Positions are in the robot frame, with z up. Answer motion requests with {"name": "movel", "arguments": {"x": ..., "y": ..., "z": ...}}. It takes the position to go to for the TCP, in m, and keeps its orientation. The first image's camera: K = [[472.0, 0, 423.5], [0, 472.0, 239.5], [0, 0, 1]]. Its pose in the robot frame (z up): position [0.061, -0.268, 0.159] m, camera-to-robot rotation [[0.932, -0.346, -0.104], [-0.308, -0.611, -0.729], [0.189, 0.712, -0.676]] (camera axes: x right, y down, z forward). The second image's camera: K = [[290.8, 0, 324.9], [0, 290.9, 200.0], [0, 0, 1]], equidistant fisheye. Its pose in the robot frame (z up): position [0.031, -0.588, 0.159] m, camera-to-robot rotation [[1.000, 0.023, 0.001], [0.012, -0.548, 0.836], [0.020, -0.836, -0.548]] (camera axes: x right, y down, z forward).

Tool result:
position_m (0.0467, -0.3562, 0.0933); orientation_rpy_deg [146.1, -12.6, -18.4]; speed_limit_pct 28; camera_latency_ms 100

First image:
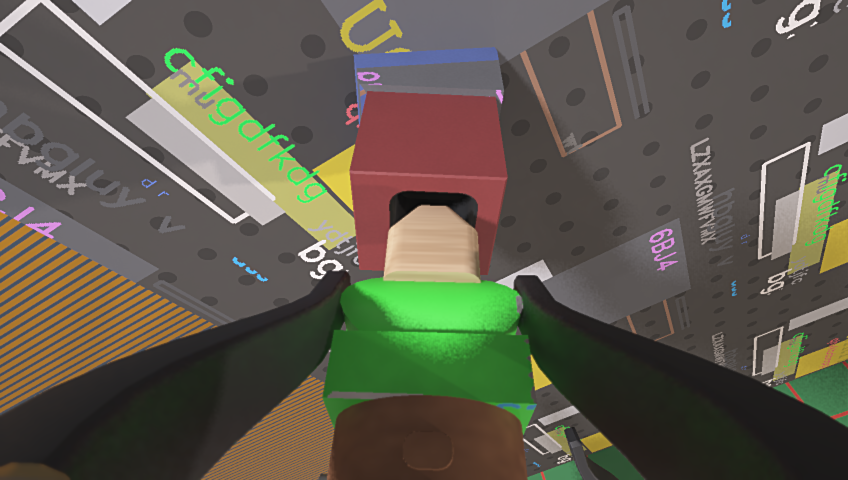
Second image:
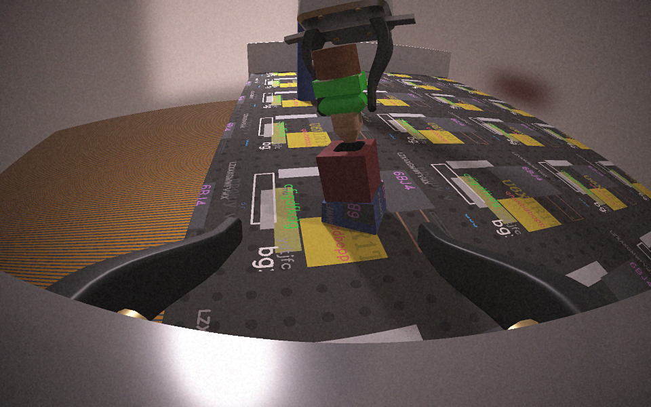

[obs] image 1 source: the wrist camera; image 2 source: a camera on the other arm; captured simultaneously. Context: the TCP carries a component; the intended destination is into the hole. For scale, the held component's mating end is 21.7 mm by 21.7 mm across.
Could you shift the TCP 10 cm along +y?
{"name": "movel", "arguments": {"x": 0.0467, "y": -0.2562, "z": 0.0933}}
